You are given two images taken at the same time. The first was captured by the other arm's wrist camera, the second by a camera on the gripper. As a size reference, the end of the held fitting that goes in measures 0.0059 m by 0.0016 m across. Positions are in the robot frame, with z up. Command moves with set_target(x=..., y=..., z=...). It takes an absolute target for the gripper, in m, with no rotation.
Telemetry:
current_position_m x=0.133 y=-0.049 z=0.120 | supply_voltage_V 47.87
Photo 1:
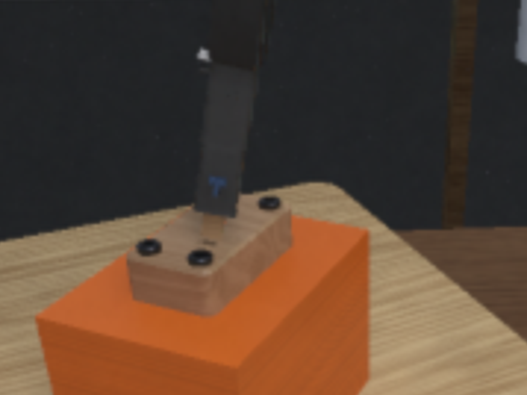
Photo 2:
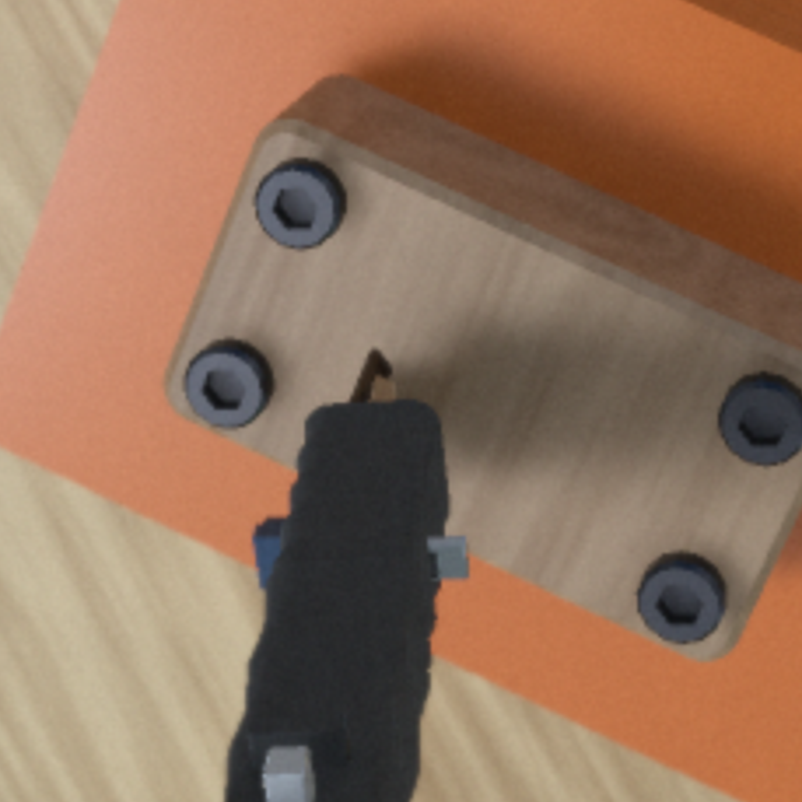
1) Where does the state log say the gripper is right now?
x=0.133 y=-0.049 z=0.120
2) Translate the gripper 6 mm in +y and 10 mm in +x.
set_target(x=0.143, y=-0.043, z=0.120)
